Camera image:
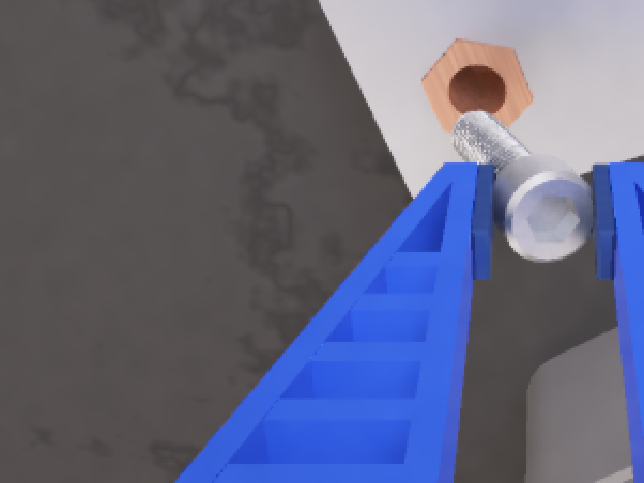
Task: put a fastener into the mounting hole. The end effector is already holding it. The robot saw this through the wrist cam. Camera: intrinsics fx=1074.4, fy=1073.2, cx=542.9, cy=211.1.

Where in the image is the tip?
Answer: x=475, y=133
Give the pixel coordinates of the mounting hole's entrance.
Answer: x=477, y=92
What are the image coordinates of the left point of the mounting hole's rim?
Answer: x=448, y=87
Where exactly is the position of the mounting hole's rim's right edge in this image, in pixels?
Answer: x=506, y=96
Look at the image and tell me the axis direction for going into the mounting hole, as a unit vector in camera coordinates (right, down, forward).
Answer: [0.00, -0.49, 0.87]
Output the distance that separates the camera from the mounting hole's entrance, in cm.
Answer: 17.1 cm
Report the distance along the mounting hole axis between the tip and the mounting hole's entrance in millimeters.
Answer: 8.2 mm
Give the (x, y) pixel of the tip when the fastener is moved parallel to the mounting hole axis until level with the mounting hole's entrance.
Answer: x=478, y=111
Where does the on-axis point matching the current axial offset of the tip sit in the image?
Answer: x=474, y=113
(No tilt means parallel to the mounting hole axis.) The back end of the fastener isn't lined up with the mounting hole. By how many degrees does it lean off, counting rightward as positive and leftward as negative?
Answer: +18°
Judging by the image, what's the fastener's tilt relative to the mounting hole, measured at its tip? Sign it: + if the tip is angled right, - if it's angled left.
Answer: -18°
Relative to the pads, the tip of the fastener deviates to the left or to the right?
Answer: left
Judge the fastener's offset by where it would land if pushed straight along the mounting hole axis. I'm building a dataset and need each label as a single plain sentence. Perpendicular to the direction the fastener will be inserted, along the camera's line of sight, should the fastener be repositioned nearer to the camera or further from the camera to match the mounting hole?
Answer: It should be repositioned nearer to the camera.
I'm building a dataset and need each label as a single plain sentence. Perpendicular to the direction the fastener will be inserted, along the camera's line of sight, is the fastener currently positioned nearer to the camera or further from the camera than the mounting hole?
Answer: It is positioned further from the camera.
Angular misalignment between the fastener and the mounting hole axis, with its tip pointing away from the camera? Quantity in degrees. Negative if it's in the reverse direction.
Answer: +10
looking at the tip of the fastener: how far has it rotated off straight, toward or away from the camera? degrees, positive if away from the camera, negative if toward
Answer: +10°
